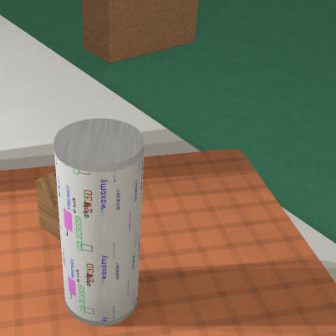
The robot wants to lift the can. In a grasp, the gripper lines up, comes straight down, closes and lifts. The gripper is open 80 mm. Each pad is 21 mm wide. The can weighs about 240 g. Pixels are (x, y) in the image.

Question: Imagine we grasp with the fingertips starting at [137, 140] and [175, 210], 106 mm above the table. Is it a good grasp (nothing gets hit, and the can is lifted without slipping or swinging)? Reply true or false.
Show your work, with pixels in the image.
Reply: Way in: clear.
The fingers overlap it by 28 mm from their tips.
They only catch its edge, so the first finger pushes it aside.
Answer: false
